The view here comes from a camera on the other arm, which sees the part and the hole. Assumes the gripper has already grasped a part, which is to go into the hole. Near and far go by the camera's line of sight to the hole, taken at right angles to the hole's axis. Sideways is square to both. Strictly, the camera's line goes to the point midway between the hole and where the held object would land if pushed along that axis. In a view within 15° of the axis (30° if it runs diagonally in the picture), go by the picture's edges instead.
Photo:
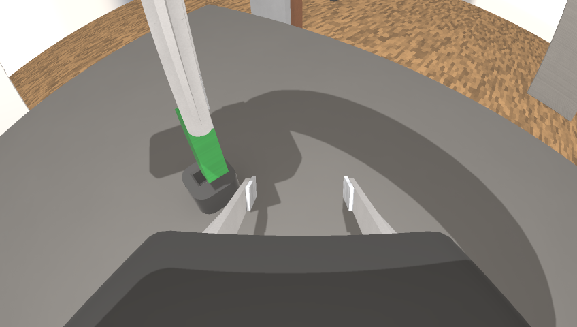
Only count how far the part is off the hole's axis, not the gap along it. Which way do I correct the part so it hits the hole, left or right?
left

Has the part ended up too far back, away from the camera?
No

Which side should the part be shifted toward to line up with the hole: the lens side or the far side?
the far side

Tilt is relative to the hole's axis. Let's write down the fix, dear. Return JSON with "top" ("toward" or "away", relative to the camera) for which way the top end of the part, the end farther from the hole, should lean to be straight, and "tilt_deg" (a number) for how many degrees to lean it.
{"top": "toward", "tilt_deg": 2.9}

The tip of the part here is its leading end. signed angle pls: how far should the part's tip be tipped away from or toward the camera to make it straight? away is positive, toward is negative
+2.9°

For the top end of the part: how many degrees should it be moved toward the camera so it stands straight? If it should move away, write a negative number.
+2.9°

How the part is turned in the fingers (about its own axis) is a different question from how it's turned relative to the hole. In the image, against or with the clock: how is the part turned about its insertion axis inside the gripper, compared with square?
against the clock

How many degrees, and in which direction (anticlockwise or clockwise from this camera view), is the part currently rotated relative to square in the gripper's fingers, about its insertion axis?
19.2°, anticlockwise

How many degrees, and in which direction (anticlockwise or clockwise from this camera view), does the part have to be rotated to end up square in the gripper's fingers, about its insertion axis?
19.2°, clockwise
